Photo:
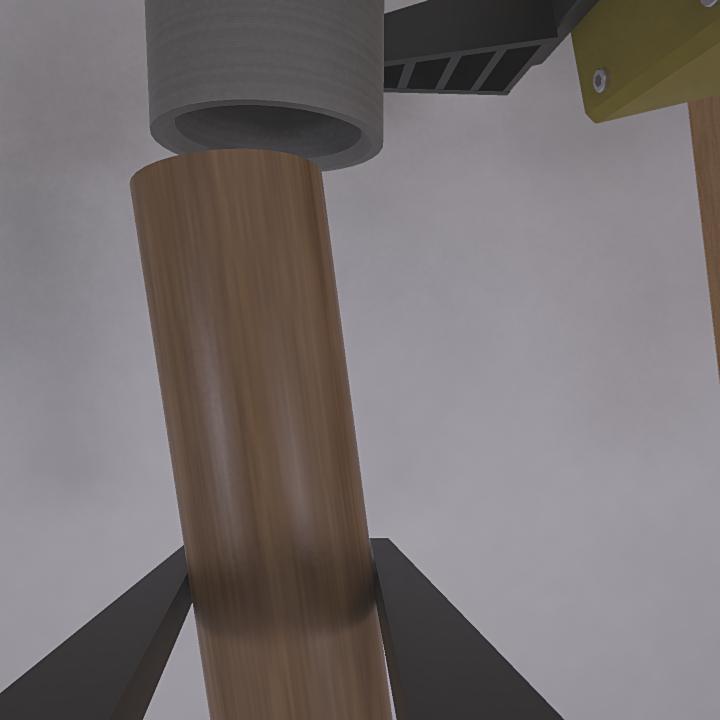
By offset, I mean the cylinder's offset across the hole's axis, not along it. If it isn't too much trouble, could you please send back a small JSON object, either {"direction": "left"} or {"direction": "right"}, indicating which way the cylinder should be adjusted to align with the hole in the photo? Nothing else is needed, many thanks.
{"direction": "right"}

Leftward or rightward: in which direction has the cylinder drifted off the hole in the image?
Leftward

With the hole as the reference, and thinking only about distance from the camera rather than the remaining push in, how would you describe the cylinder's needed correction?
Further from the camera

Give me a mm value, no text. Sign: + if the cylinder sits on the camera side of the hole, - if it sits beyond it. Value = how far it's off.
14.0

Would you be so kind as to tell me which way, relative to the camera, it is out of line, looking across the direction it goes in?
Toward the camera

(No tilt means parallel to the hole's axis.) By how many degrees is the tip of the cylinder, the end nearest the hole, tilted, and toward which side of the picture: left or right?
7° to the left

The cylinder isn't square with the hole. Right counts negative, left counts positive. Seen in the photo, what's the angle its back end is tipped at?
-7°

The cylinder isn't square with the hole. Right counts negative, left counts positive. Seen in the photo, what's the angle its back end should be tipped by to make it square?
7°

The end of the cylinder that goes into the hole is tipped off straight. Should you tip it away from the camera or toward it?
toward
